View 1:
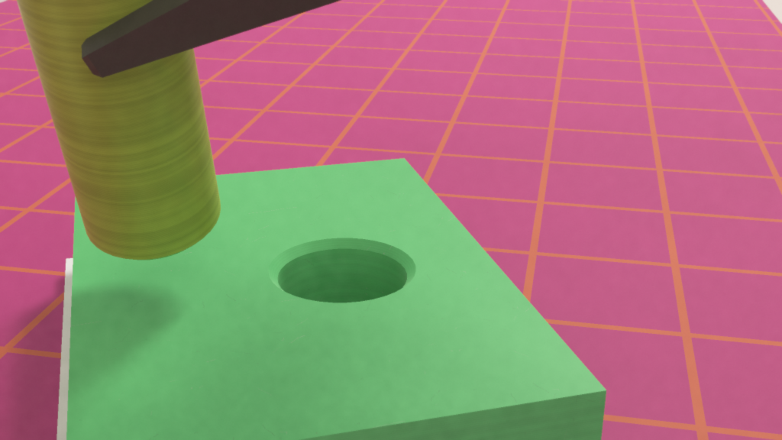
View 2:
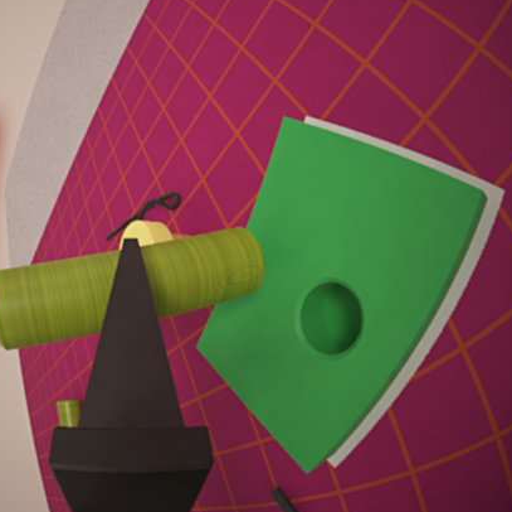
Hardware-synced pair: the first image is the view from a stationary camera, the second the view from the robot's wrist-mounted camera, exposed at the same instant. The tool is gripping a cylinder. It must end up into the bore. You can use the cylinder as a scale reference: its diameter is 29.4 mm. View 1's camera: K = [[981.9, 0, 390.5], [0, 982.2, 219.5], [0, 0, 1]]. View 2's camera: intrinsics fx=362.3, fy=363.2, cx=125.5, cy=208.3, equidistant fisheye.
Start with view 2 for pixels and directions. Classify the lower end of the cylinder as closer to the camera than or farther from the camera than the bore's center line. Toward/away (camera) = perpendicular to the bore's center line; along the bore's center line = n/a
farther
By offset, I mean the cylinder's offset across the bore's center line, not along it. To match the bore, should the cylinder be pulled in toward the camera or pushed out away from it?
Pulled in
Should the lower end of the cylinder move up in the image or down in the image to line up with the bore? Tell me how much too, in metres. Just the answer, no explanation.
down, 0.0290 m
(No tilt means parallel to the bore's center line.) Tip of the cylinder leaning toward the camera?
Yes
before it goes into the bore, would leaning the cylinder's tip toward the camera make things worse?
yes
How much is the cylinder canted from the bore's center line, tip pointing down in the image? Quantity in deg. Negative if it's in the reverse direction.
-10
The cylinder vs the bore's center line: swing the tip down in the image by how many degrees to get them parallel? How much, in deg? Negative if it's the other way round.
10
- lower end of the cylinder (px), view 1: [155, 220]
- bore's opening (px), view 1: [342, 268]
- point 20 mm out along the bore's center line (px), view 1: [341, 187]
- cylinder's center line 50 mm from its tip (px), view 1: [107, 19]
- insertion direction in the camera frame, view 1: [-0.01, 0.92, 0.39]
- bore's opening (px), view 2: [327, 319]
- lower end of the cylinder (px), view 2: [247, 259]
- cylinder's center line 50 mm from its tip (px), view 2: [138, 285]
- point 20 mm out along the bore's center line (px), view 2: [300, 327]
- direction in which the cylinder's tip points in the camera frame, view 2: [0.95, -0.14, 0.27]
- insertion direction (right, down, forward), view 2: [0.88, 0.08, 0.47]
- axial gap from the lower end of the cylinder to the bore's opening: 0.0143 m
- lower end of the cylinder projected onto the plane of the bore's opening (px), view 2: [267, 259]
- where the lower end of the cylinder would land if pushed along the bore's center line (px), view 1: [160, 278]
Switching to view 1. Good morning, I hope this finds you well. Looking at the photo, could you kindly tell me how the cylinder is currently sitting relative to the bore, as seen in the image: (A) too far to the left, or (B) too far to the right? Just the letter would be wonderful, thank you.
A
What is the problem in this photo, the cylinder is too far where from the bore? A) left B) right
A
